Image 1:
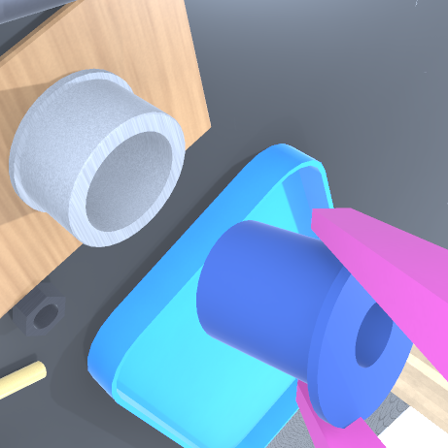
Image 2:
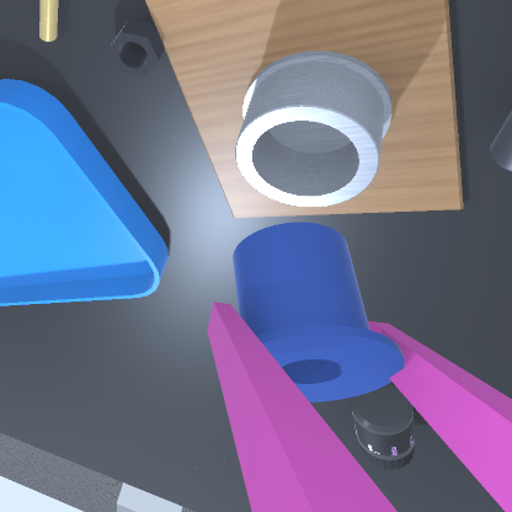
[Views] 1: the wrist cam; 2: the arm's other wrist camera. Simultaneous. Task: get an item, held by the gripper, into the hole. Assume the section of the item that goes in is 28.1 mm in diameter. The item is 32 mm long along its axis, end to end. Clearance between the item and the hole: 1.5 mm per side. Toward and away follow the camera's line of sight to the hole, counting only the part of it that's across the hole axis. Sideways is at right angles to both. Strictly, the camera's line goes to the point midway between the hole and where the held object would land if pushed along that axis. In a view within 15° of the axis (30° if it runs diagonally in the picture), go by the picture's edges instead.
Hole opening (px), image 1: (130, 183)
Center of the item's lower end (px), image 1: (238, 280)
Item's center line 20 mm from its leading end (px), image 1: (318, 311)
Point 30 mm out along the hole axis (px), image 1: (213, 243)
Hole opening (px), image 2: (303, 160)
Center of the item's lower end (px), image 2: (288, 254)
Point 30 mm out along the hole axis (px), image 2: (287, 232)
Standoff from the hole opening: 43 mm
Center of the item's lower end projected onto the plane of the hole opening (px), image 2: (311, 147)
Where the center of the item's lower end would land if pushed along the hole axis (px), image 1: (114, 187)

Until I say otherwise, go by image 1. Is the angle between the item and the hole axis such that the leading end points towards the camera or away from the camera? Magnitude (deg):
Away, 12 deg

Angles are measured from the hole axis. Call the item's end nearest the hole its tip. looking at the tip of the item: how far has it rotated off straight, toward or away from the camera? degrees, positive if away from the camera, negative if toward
+12°

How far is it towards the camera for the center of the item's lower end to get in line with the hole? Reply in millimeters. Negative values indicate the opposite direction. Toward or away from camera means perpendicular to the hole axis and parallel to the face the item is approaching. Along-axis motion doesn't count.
-5

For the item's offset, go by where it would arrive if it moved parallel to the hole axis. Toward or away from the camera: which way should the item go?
Away from the camera

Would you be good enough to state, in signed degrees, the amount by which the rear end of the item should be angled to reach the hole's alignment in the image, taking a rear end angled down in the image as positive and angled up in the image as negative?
+14°

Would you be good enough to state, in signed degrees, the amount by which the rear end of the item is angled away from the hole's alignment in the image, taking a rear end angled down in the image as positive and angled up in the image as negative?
-14°

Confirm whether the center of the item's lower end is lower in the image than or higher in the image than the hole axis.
Lower

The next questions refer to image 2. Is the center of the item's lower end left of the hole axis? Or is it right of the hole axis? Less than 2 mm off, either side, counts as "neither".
neither
